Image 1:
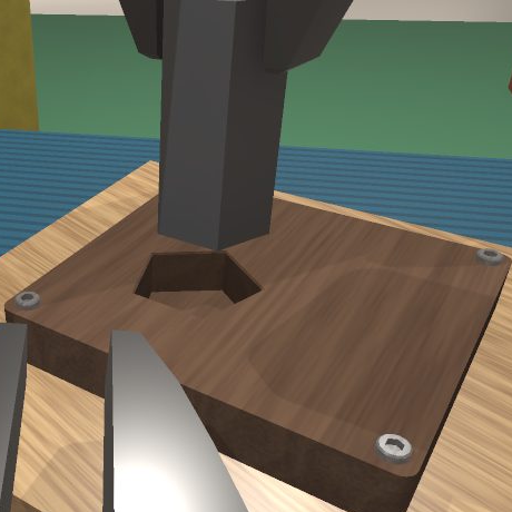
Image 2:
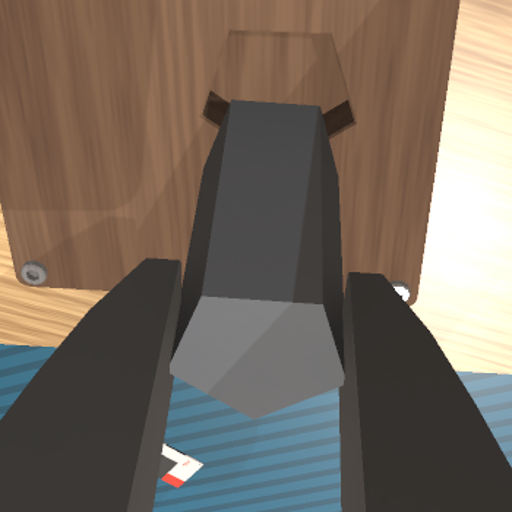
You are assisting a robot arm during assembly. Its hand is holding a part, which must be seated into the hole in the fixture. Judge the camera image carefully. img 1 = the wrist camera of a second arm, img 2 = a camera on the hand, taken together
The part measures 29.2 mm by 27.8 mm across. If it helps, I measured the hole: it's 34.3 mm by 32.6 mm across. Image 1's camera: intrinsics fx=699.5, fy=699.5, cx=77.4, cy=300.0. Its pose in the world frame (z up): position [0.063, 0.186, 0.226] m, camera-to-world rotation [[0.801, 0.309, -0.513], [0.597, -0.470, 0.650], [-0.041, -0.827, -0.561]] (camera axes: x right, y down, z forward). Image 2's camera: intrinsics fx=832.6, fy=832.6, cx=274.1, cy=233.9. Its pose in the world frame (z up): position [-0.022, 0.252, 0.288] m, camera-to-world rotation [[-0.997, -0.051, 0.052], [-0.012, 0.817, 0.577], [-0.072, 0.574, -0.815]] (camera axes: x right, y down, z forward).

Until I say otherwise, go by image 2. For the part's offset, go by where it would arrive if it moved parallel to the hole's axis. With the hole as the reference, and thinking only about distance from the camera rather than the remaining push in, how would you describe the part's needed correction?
Closer to the camera
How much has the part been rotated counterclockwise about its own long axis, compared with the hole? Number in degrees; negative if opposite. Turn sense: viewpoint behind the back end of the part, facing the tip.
-3
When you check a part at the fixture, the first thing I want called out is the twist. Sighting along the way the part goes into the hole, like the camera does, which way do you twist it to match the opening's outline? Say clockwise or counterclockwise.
counterclockwise
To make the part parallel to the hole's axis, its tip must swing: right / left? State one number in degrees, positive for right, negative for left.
+3
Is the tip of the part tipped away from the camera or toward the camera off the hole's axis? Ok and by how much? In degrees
Toward, 3°
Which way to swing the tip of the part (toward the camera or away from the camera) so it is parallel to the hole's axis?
Away
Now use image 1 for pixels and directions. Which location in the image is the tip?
[211, 226]
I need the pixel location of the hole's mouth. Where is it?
[195, 279]
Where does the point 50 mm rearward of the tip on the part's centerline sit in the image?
[224, 30]
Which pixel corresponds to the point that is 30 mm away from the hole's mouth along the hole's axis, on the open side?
[201, 178]
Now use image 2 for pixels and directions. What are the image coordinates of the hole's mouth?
[278, 96]
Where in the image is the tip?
[272, 154]
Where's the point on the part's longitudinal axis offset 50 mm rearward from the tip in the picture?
[260, 320]
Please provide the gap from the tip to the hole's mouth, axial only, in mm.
13.3 mm
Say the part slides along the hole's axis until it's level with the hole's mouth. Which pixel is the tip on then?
[276, 124]
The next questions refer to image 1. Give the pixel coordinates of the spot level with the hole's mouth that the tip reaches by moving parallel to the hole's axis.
[208, 268]
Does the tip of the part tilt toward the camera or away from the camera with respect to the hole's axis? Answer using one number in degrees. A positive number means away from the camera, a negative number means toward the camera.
-4
